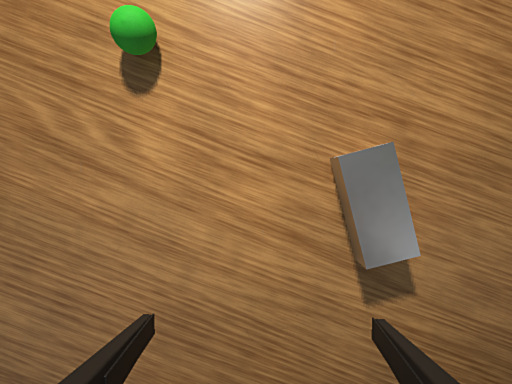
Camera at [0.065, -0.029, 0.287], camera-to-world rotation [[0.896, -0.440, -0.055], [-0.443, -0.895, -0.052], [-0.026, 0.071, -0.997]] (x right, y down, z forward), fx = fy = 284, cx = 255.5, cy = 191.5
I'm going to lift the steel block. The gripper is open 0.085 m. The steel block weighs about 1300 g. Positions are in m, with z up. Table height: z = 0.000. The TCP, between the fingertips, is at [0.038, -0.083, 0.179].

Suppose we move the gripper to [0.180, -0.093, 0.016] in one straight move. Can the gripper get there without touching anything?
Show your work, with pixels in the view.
Path of the gripper's tip: [262, 325] to [403, 178]
Height above the table: 0.179 m to 0.016 m
After 0.196 m, a finger hits the steel block at [348, 179].
Answer: No

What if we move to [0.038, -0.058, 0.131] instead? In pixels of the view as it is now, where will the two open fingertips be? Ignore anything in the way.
[166, 238] and [319, 240]

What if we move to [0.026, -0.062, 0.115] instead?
[161, 247] and [299, 248]

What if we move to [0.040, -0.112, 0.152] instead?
[204, 344] and [378, 348]

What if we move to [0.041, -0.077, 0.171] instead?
[161, 297] and [364, 300]

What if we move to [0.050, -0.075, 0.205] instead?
[142, 328] and [429, 334]

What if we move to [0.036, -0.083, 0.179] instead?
[150, 325] and [366, 330]

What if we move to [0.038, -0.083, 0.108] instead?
[196, 264] and [329, 266]

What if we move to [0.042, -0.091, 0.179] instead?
[172, 337] and [389, 341]
